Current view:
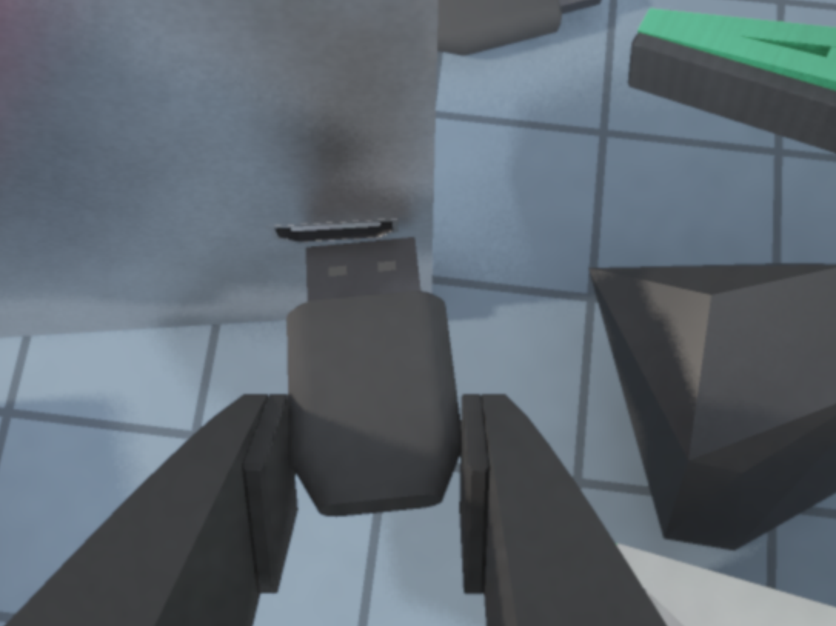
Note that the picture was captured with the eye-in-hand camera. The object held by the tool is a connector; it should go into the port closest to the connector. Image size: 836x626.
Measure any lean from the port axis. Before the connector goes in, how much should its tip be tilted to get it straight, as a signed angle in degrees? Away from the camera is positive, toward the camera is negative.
-14°

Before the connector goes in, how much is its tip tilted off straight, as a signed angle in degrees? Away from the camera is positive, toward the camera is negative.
+14°

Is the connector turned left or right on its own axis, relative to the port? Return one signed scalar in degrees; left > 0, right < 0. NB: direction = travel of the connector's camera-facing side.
0

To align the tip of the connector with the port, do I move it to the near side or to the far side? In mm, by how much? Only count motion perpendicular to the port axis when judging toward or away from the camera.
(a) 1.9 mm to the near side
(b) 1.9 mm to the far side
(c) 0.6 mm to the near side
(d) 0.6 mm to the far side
a

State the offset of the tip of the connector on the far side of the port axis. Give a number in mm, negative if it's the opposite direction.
1.9

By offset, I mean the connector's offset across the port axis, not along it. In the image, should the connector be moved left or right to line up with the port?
Left

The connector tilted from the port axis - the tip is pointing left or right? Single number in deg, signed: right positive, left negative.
-1

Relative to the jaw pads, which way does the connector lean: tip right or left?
left

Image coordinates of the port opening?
[335, 232]

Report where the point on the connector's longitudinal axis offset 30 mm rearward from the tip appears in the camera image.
[378, 471]

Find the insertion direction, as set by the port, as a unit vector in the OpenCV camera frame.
[-0.06, -0.97, 0.24]

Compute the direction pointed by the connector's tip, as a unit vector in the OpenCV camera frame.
[-0.10, -0.88, 0.46]

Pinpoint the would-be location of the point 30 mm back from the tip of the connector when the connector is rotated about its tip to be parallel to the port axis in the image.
[372, 484]

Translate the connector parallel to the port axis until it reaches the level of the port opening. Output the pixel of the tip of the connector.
[361, 236]
